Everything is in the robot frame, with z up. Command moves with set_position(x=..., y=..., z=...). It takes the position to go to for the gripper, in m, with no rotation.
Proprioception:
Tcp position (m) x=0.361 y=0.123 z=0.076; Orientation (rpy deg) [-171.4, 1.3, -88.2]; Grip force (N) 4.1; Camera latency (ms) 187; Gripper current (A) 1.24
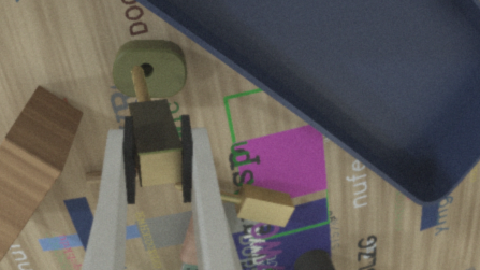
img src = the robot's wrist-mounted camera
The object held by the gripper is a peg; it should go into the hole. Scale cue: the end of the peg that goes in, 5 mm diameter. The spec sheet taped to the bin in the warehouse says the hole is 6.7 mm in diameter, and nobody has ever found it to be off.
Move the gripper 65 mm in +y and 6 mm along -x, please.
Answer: set_position(x=0.355, y=0.188, z=0.076)
